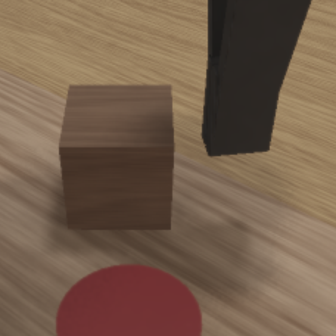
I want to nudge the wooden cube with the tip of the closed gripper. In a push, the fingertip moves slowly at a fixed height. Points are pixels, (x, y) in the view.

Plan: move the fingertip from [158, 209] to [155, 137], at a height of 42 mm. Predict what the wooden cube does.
It slides, and turns counterclockwise by about 20° (seen from above).
